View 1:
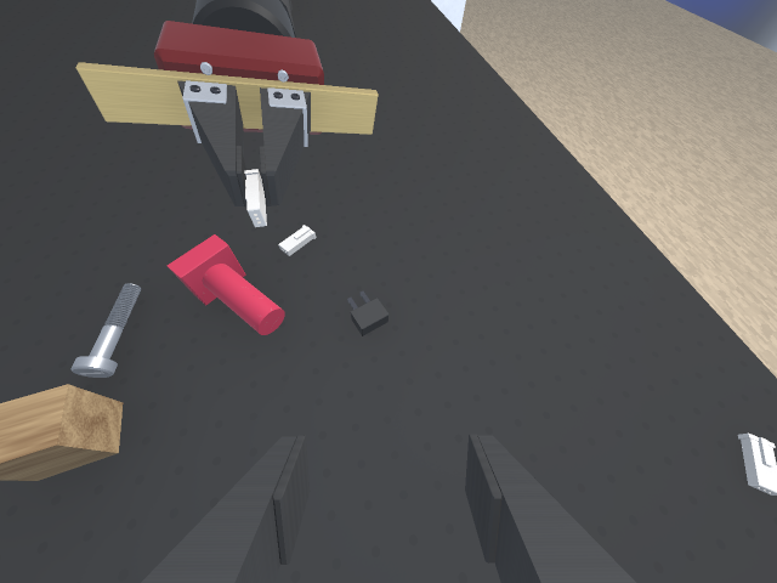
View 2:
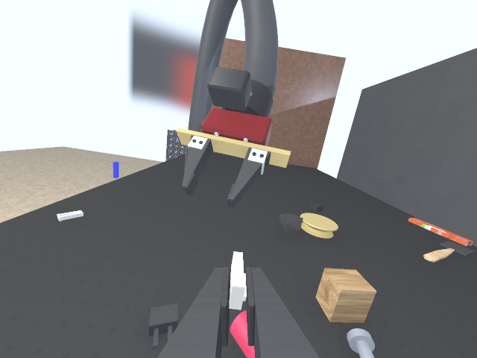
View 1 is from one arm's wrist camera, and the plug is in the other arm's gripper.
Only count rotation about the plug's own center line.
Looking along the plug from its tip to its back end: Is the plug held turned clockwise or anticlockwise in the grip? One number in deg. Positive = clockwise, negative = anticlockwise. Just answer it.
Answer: -9
